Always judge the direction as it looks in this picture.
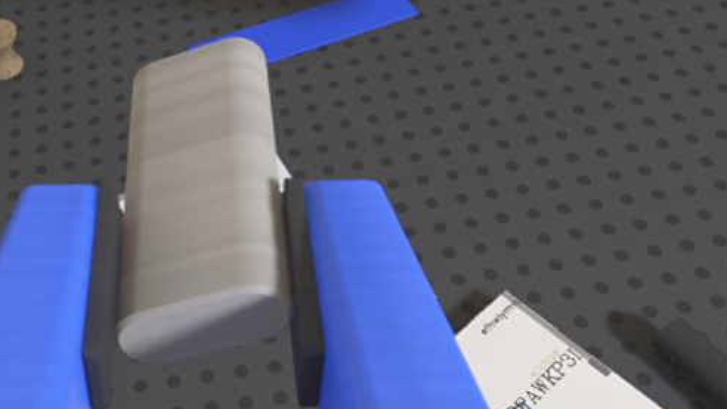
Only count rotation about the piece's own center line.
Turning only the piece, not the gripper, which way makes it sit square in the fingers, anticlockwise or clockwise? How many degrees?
Clockwise, 20 degrees
